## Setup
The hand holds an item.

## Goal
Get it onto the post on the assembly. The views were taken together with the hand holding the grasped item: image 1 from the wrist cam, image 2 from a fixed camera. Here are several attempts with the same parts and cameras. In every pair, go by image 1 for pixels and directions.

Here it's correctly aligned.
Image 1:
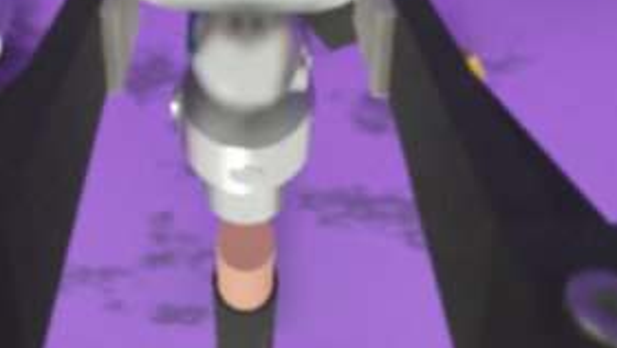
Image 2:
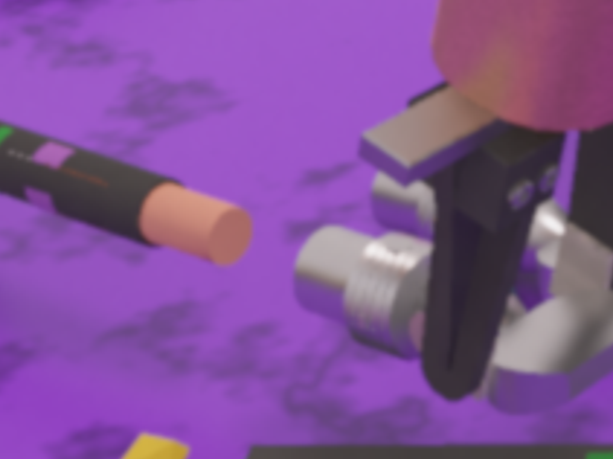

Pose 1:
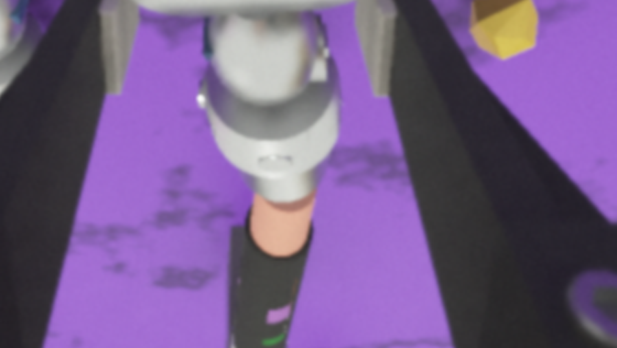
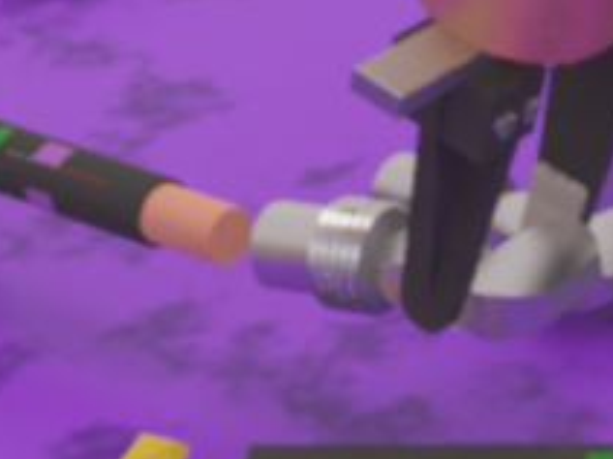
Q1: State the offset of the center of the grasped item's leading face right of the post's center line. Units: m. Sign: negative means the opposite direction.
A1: -0.0020

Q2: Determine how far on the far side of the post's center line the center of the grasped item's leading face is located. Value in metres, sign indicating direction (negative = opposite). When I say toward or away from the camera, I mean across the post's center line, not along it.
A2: -0.0009

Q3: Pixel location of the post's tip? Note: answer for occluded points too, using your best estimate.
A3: [287, 181]
